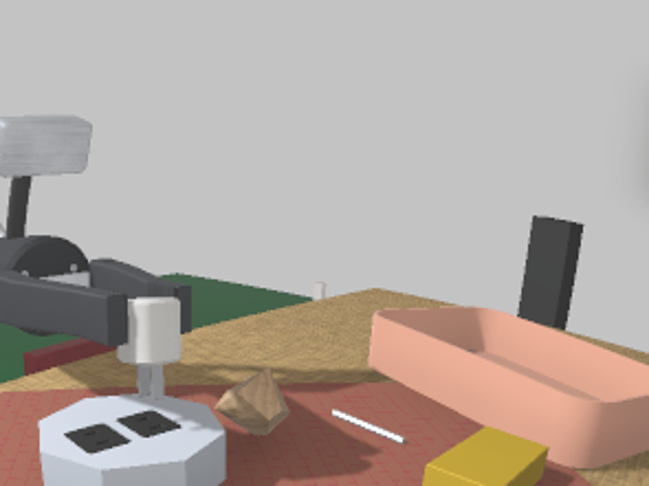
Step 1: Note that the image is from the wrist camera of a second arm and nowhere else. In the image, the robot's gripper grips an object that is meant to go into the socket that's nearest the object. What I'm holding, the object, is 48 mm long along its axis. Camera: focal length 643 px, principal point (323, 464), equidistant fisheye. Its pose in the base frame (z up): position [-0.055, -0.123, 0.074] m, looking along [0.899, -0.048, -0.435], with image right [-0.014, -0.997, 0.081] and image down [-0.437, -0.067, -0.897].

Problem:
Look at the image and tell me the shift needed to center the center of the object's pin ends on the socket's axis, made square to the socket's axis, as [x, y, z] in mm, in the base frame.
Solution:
[2.3, 2.1, 0.0]
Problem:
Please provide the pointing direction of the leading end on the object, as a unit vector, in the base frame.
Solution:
[-0.15, -0.07, -0.99]
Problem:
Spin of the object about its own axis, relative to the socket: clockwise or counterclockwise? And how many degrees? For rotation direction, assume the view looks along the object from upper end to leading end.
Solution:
Can't tell exactly from this view: probably between 11° clockwise and 25° counterclockwise. I'd look again from closer, or from another side.
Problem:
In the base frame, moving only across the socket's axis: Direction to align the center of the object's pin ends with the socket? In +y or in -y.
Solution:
+y
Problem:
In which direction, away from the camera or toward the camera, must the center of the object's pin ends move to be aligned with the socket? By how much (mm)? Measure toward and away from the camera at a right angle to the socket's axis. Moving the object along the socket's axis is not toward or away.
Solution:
Unclear from this view: somewhere between 5 mm toward and 8 mm away. I'd look again from closer, or from another side.
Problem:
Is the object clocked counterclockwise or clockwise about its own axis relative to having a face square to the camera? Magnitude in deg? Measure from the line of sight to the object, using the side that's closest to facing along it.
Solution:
Hard to tell from this view: probably between 18° counterclockwise and 54° counterclockwise. I'd look again from closer, or from another side.
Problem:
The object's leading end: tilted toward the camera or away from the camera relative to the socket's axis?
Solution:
toward
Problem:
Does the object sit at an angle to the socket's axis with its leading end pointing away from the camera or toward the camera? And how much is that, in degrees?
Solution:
toward, 9°
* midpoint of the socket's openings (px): (148, 423)
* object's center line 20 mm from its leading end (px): (149, 356)
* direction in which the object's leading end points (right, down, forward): [-0.01, 0.95, 0.30]
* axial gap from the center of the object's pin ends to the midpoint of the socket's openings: 14 mm
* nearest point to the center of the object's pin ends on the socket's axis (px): (148, 395)
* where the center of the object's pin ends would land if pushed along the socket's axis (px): (152, 425)
